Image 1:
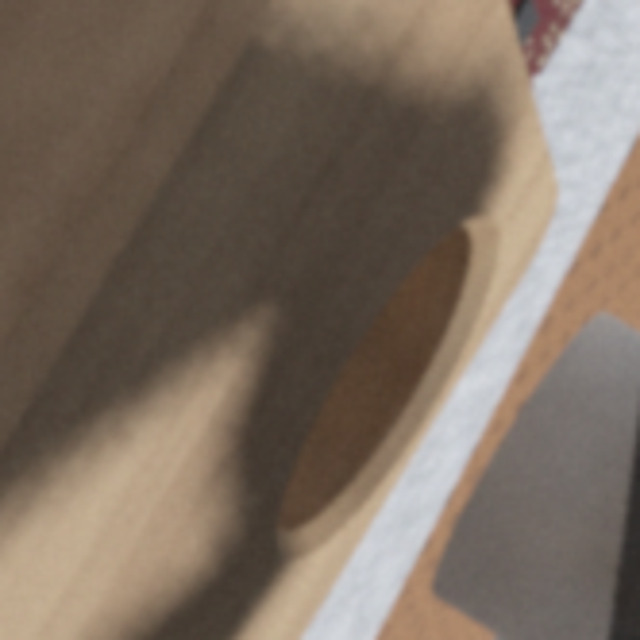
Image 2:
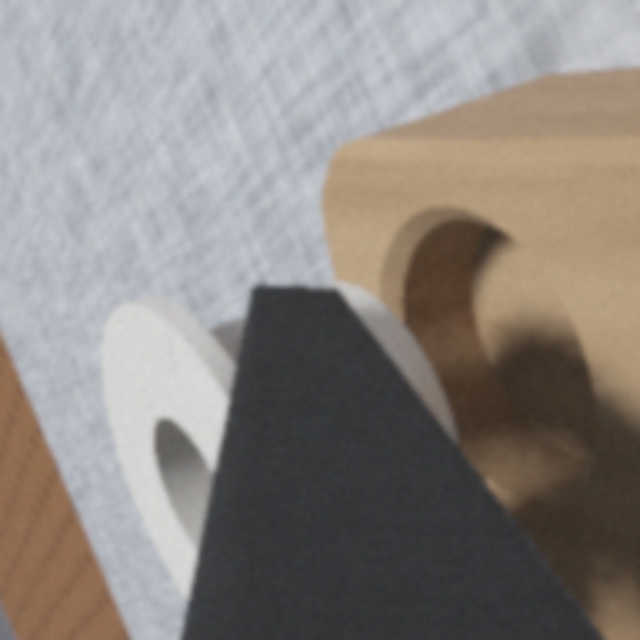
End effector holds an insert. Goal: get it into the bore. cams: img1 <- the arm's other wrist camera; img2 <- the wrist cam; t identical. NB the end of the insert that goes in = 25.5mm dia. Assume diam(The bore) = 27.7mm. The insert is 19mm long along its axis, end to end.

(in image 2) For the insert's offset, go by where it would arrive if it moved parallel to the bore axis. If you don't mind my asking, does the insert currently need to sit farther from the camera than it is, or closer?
closer
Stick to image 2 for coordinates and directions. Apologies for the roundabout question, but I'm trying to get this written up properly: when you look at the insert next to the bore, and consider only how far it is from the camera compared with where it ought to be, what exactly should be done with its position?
Move it closer to the camera
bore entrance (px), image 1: (393, 392)
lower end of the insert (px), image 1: (521, 456)
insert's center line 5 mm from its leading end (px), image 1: (576, 490)
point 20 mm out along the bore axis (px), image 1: (611, 525)
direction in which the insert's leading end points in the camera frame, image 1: [-0.85, -0.52, 0.10]
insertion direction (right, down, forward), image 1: [-0.85, -0.52, 0.10]
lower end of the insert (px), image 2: (373, 415)
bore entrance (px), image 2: (477, 368)
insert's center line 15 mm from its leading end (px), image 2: (231, 476)
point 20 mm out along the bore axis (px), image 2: (296, 445)
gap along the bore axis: 11 mm
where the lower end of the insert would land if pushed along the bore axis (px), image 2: (472, 372)
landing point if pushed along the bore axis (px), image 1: (398, 381)
